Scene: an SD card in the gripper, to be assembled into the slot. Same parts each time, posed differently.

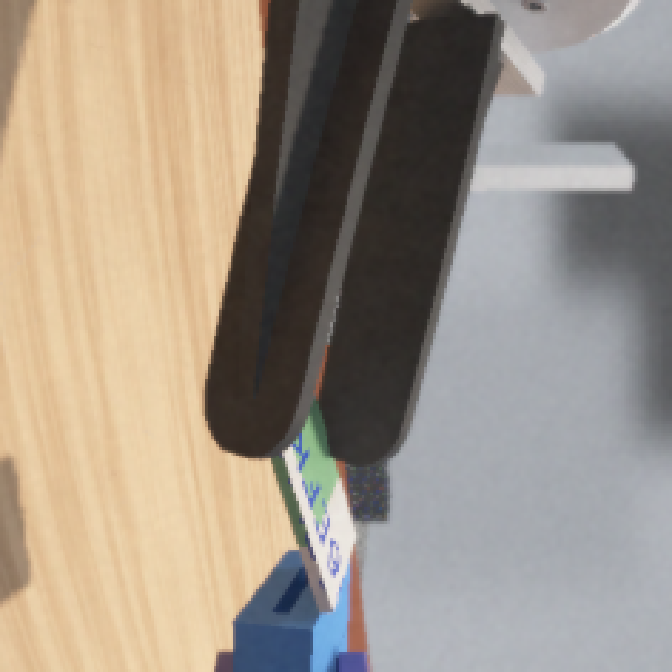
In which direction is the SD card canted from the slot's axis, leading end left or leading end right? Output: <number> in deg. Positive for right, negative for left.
17
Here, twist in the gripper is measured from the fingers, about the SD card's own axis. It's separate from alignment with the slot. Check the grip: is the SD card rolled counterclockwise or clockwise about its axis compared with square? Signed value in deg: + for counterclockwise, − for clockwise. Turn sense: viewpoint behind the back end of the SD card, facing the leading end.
22
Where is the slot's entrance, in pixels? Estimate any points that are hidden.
(298,583)
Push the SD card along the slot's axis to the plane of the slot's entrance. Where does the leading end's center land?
(339,587)

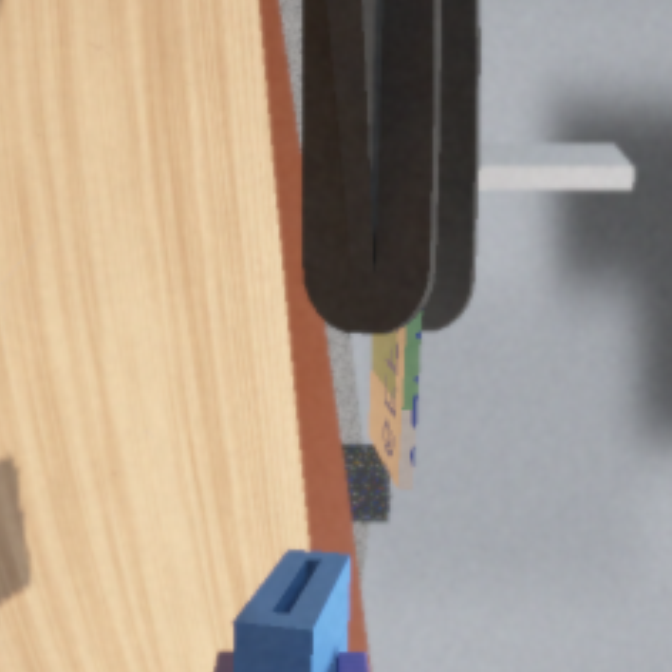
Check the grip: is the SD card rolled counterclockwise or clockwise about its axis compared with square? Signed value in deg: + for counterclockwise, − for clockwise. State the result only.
31
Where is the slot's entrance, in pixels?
(298,583)
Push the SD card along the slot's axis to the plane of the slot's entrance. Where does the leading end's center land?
(382,591)

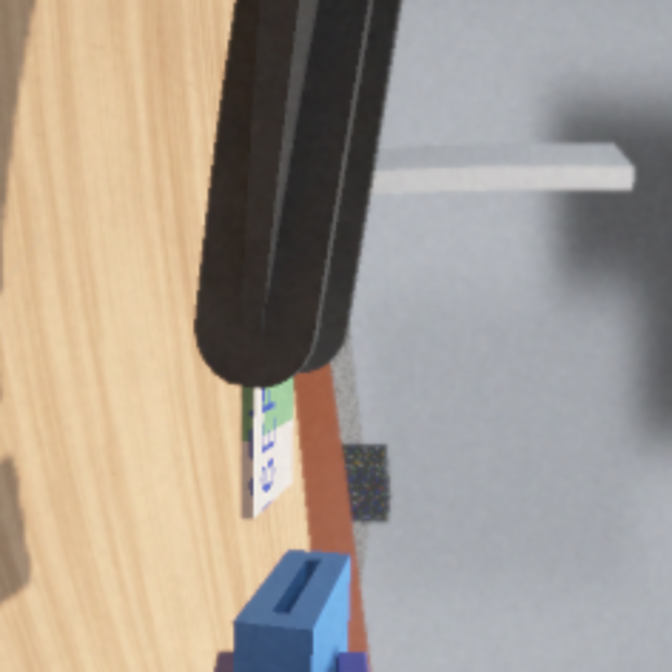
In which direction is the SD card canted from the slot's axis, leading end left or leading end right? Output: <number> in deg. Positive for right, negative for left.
0
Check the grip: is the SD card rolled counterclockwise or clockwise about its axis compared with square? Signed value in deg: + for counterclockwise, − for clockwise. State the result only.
0
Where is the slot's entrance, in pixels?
(298,583)
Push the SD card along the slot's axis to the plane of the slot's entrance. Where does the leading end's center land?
(268,577)

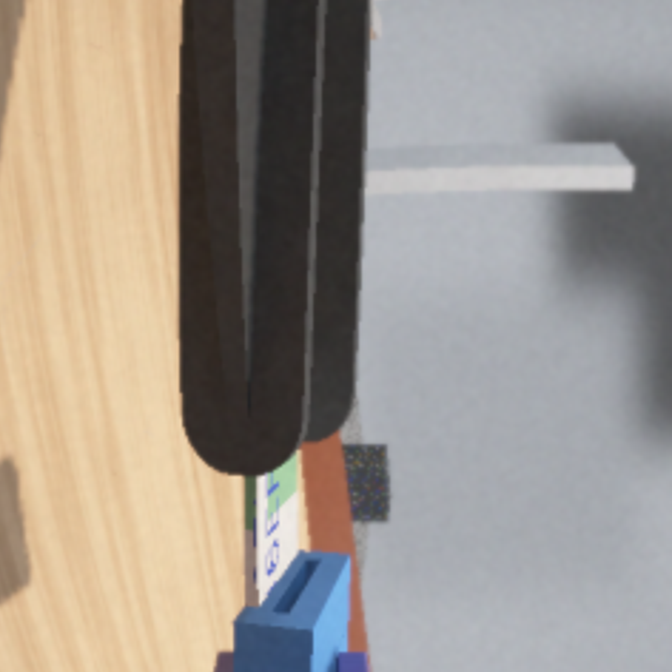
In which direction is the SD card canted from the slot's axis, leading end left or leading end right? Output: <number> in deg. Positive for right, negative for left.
0
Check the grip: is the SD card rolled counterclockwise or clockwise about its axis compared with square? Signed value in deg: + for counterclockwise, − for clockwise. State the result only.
5
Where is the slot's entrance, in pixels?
(298,583)
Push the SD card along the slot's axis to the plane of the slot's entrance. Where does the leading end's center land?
(273,591)
